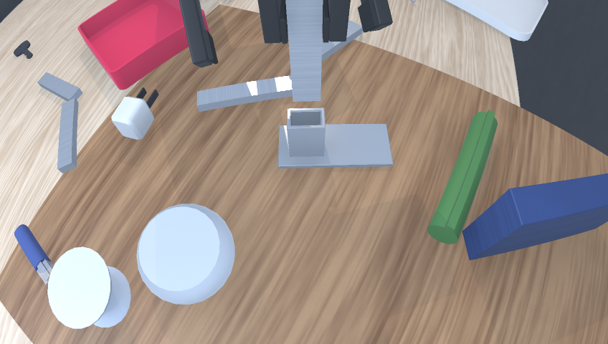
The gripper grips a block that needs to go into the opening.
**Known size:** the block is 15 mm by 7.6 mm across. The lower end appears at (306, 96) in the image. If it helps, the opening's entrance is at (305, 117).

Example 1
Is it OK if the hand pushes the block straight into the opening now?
Yes. It's lined up and straight, so guide it straight in.
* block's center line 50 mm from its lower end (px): (304, 22)
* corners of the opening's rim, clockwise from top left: (291, 111), (320, 110), (321, 124), (291, 124)
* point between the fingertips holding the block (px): (305, 29)
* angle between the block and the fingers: 6°
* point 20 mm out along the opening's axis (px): (305, 95)
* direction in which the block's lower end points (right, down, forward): [0.02, 0.48, 0.88]
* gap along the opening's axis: 18.2 mm
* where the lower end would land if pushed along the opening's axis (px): (307, 116)
